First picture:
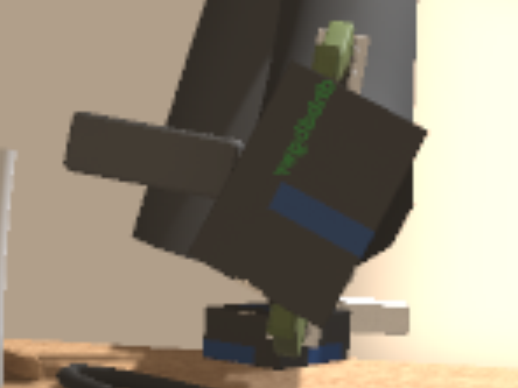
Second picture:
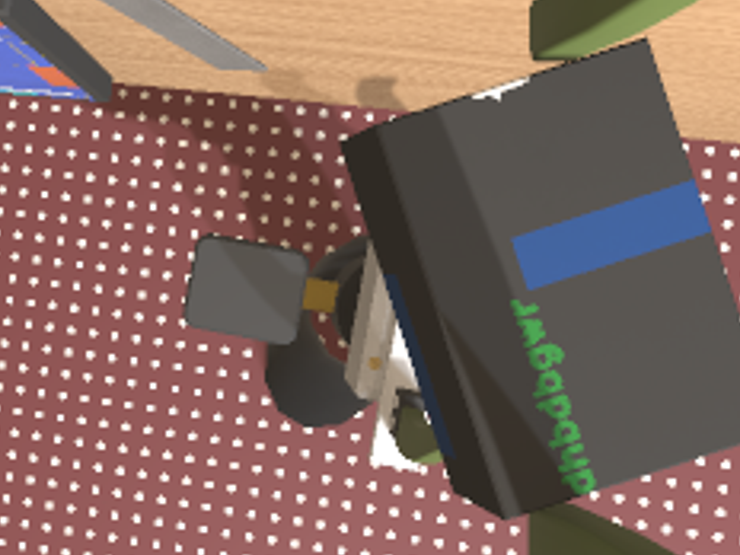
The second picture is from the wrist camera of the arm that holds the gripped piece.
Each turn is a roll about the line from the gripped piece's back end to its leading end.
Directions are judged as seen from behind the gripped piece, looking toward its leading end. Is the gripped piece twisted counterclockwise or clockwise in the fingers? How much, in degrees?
18.4° counterclockwise

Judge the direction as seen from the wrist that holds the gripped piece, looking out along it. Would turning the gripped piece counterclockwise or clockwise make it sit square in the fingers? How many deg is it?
18.4° clockwise

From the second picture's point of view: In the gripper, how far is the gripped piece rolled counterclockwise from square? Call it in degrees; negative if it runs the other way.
18.4

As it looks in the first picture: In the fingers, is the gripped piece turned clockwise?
yes
